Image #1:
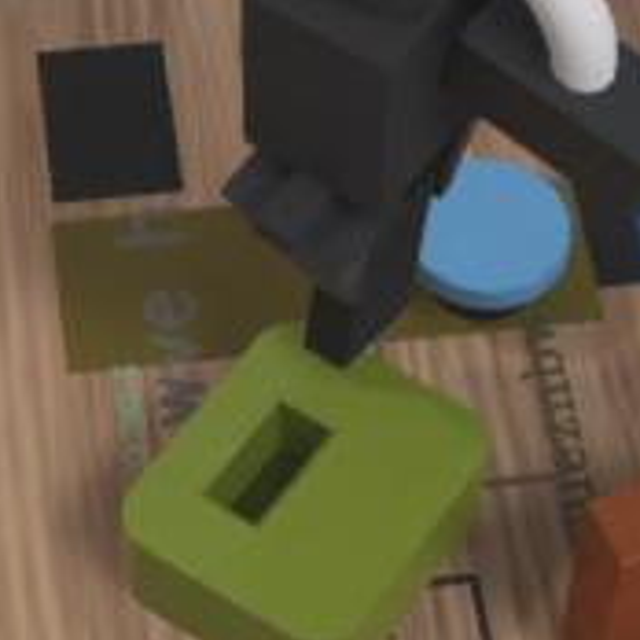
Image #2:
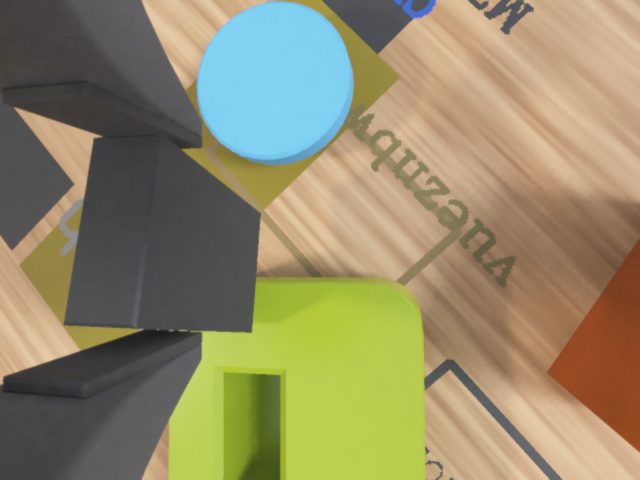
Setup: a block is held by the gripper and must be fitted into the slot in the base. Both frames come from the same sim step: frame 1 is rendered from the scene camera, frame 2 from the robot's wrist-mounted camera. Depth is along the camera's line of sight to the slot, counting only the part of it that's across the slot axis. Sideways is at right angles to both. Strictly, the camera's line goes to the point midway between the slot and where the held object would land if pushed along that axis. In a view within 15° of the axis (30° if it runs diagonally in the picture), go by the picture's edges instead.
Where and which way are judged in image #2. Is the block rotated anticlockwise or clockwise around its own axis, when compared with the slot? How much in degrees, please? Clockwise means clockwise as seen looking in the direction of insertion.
Clockwise, 1°
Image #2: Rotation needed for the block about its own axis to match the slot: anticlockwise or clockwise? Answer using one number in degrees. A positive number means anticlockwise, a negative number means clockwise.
1
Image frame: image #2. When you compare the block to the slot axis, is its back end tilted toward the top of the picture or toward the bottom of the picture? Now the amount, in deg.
Up, 9°
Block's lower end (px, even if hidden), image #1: (356,326)
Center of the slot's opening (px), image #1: (268,457)
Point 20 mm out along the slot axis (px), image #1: (269,411)
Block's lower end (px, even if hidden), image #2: (234,271)
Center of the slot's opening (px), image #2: (248,442)
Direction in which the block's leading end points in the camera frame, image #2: [0.21, 0.21, 0.95]
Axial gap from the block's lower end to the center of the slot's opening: 2.6 mm
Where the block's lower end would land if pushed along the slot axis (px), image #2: (238,271)
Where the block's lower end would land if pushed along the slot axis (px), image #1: (356,333)
